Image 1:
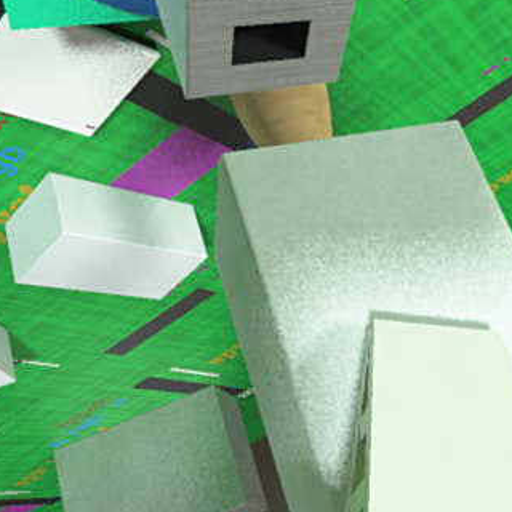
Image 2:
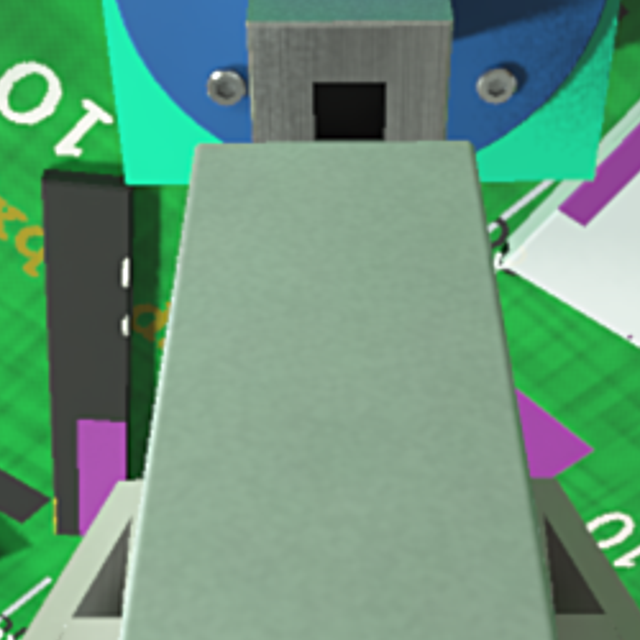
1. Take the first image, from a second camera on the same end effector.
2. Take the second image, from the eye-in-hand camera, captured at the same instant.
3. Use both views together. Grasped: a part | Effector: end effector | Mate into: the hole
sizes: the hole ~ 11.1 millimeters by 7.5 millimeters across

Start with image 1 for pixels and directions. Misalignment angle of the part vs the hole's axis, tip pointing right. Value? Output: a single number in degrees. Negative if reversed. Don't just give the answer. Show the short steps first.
Tip at [314, 147]
20 mm back along its center line: [364, 277]
If it were straight, that would be at [364, 277]
The difference has a component of 0.0 px left
At about 8.31 px/mm, that's 0.0 / 8.31 = 0.0 mm
Its rear end leans asin(0.0 / 20) = 0° that way
=> 0
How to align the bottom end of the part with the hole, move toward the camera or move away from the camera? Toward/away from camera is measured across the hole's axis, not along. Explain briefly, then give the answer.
Image 1: tip at [314, 147], hole at [270, 42]
Image 2: tip at [335, 242], hole at [349, 130]
Let g be the gap along the axis, d the offset away from image 1's camera, and s the offset to the right in image 1
s ≈ 0.5 mm
In image 1 it looks 14.0 mm out along the axis: 0.74 g + 0.67 d = 14.0
In image 2 it looks -1.6 mm across the axis (right is positive): 0.95 d - 0.32 s = -1.6
Solving: g = 20.3 mm, d = -1.5 mm
=> away
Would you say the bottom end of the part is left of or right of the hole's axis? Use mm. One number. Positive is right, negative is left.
0.5
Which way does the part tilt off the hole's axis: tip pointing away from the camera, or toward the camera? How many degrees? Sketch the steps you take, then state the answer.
Tip at [314, 147]
20 mm back along its center line: [364, 277]
If it were straight, that would be at [364, 277]
The difference has a component of 0.0 px toward the camera
At about 3.46 px/mm, that's 0.0 / 3.46 = 0.0 mm
Its rear end leans asin(0.0 / 20) = 0° that way
=> 0 degrees
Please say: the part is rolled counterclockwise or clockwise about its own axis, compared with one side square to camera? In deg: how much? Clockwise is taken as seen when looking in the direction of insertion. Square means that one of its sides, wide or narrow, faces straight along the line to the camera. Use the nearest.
clockwise, 20 degrees
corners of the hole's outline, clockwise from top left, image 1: [233, 26], [311, 19], [304, 58], [231, 65]
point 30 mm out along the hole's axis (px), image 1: [336, 215]
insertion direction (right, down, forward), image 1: [-0.34, -0.85, 0.40]
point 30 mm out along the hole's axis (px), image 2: [354, 307]
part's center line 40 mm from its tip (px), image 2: [338, 582]
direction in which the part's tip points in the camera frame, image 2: [0.00, -0.64, 0.77]
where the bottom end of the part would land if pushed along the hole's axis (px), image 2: [334, 130]
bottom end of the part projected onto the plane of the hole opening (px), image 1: [271, 34]
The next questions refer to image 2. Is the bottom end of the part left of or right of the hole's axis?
left
